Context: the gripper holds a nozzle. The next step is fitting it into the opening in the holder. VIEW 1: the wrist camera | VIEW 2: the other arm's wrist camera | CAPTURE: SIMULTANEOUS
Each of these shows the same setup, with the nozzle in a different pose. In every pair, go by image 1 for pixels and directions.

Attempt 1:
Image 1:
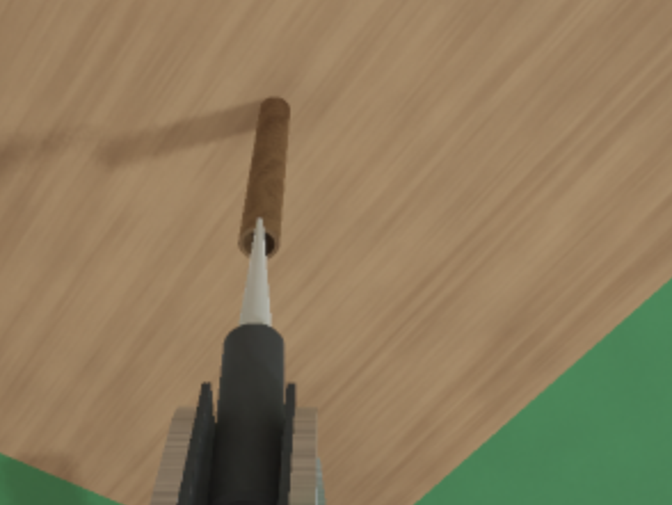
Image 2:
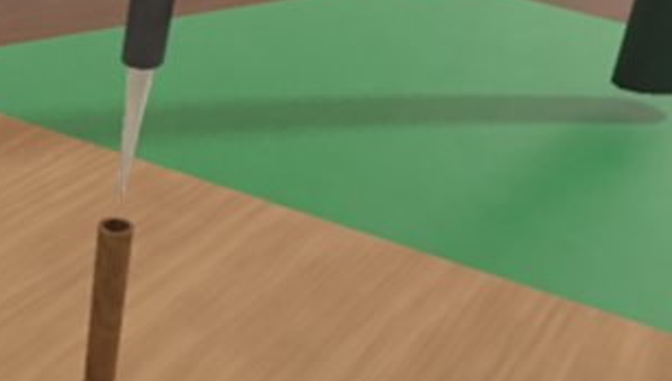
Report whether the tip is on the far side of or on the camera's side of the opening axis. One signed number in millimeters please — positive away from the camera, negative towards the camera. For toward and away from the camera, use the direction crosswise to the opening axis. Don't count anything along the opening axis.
-11.1

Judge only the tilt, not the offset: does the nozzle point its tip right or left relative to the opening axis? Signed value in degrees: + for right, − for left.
-2.5

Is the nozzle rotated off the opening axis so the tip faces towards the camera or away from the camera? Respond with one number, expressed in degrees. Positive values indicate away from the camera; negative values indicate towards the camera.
1.2

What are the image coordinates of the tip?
(259, 220)

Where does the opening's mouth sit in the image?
(258, 243)

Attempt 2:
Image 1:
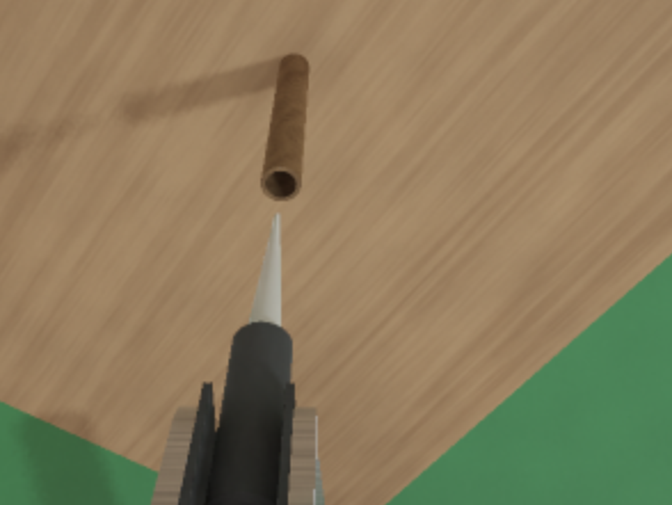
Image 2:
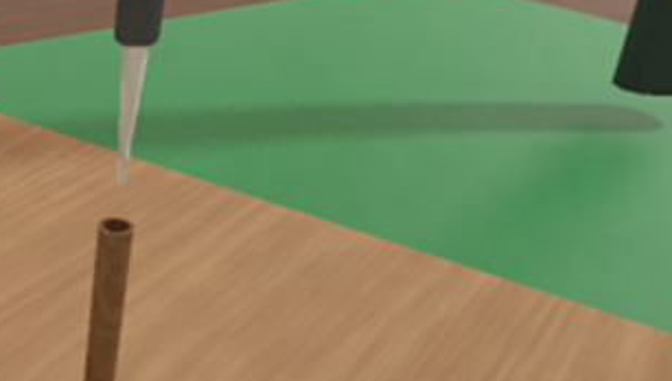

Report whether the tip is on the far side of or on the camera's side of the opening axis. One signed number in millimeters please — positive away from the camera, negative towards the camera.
0.0

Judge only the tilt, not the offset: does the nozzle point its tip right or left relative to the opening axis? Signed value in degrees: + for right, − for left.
0.0

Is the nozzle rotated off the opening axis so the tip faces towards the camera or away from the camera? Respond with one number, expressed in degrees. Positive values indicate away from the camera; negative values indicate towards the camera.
0.0

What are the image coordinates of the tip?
(277, 215)

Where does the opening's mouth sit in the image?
(280, 184)

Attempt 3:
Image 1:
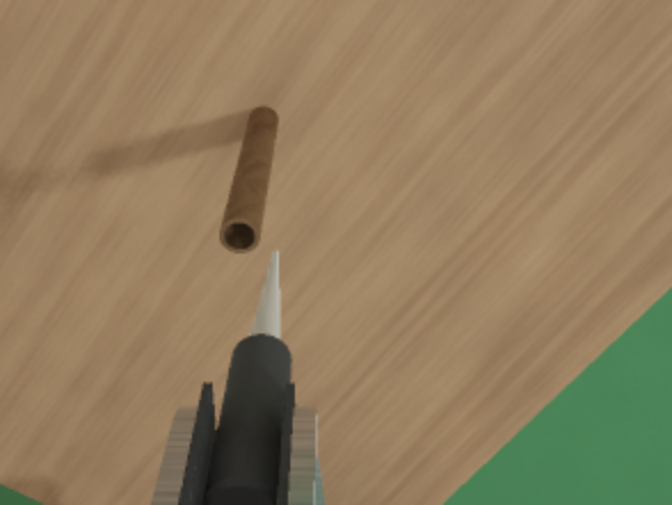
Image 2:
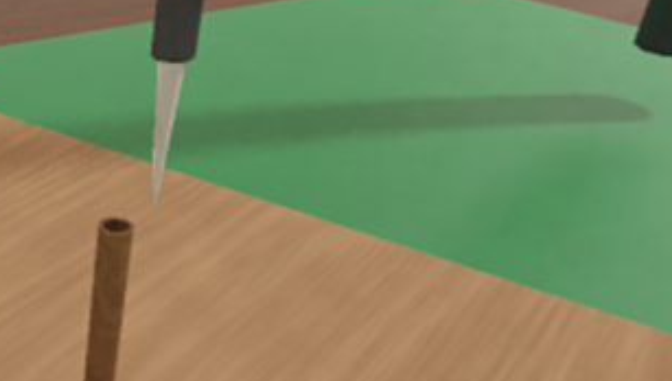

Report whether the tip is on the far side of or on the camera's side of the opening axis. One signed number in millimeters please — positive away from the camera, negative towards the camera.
-2.3

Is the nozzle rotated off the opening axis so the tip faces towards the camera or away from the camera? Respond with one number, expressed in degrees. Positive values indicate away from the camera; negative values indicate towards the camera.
5.0

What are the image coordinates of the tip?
(275, 253)

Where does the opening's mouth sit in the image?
(239, 236)

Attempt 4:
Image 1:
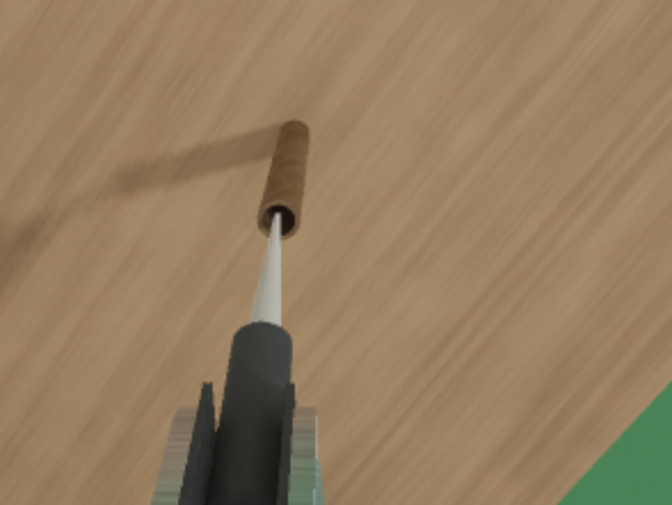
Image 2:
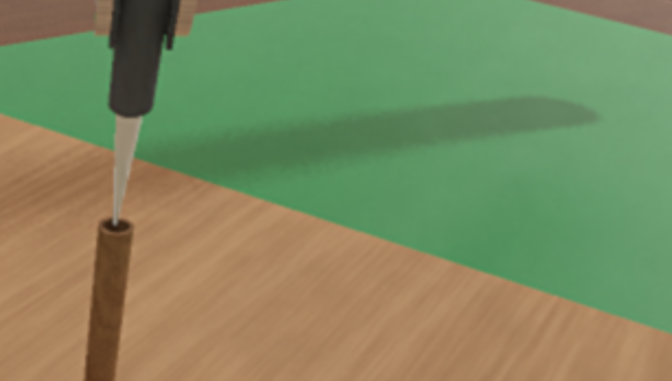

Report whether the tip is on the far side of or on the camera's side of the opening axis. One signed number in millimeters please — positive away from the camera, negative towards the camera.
-1.3

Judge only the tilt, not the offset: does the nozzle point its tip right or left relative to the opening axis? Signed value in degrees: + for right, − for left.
-2.5

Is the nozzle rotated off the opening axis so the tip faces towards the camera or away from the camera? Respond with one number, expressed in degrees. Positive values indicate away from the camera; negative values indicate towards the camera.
-12.7

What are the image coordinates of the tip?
(277, 215)

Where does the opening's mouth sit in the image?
(278, 220)

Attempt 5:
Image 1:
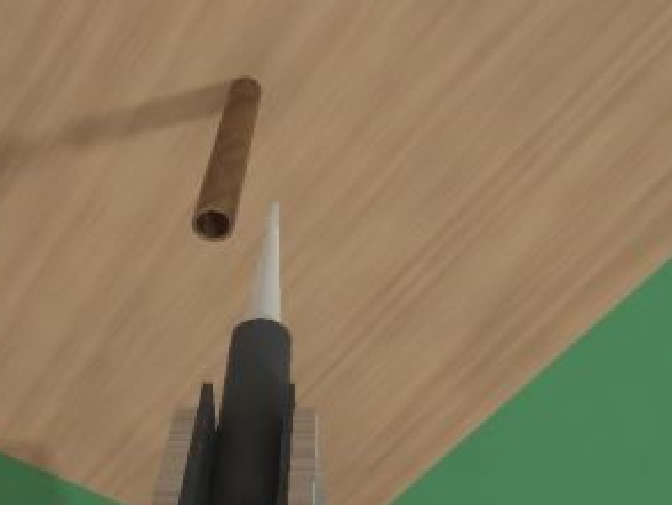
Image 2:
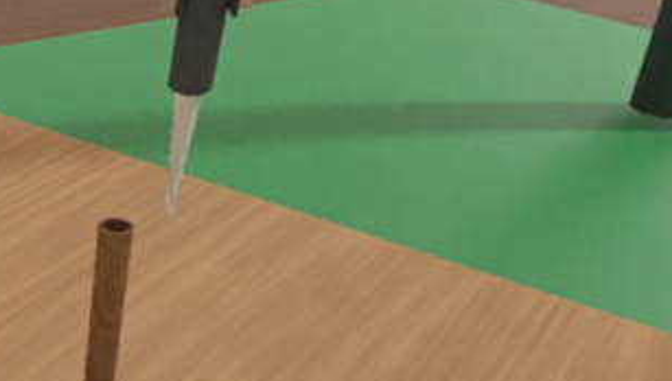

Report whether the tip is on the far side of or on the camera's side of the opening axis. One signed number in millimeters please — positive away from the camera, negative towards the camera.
-9.5

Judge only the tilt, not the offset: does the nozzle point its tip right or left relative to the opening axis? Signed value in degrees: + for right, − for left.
-1.0

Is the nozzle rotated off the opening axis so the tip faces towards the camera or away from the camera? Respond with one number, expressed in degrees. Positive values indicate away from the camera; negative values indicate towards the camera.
-2.7

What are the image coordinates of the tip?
(274, 204)

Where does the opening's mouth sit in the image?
(213, 224)
